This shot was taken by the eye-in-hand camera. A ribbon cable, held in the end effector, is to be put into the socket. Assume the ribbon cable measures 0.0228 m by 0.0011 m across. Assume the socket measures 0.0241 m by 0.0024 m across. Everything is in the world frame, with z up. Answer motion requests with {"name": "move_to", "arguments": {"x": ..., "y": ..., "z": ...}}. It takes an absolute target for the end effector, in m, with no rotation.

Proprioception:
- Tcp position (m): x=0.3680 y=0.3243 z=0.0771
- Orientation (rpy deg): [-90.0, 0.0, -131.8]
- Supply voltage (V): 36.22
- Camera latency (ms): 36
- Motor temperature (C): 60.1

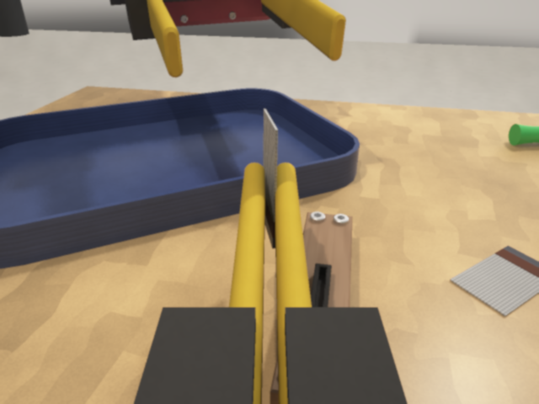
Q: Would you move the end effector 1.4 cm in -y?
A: {"name": "move_to", "arguments": {"x": 0.3680, "y": 0.3103, "z": 0.0771}}
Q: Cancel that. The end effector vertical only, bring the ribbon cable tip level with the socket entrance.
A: {"name": "move_to", "arguments": {"x": 0.3680, "y": 0.3243, "z": 0.0682}}
